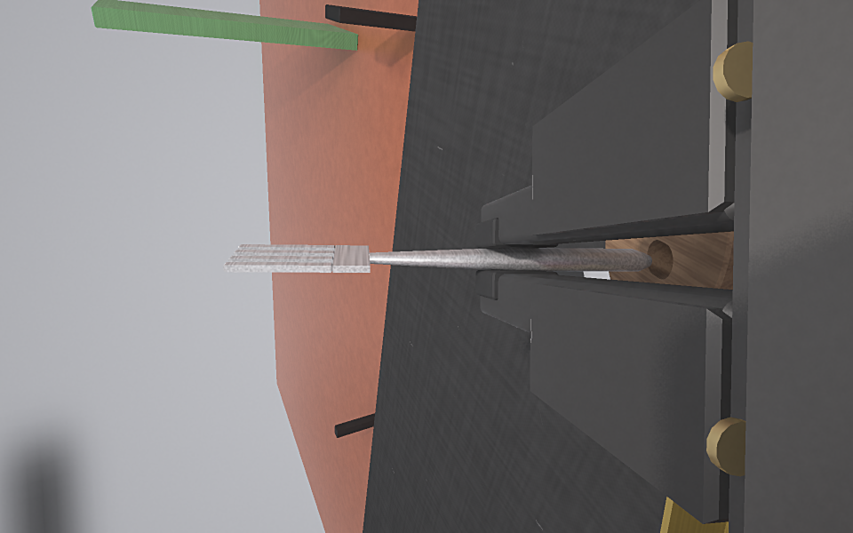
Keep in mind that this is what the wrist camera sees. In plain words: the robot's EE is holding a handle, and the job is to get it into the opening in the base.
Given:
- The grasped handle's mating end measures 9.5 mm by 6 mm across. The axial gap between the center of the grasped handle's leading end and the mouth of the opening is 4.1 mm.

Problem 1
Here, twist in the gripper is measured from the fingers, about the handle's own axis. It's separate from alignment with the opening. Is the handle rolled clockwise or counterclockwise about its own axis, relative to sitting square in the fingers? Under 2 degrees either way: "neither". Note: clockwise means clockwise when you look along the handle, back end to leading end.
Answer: Clockwise

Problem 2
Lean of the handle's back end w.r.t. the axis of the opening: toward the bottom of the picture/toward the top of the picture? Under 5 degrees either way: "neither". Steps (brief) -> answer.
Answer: Leading end at (646, 260)
50 mm back along its center line: (495, 259)
If it were straight, that would be at (491, 258)
The difference has a component of 1.0 px toward the bottom of the picture
At about 3.25 px/mm, that's 1.0 / 3.25 = 0.3 mm
Its back end leans asin(0.3 / 50) = 0° that way
So: neither

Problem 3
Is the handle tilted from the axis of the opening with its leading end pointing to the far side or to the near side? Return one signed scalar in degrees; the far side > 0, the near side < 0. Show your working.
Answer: If it were straight, the handle would be seen about 61° from end-on
It's seen about 56° from end-on
Its back end leans 61 - 56 = 5° to the near side, so its leading end points to the far side
So: 5

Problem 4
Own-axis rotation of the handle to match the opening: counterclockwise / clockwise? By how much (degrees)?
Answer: 0 degrees
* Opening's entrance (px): (659, 259)
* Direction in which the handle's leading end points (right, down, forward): [0.99, 0.00, 0.15]
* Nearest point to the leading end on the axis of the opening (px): (646, 259)
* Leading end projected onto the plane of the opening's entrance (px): (659, 260)
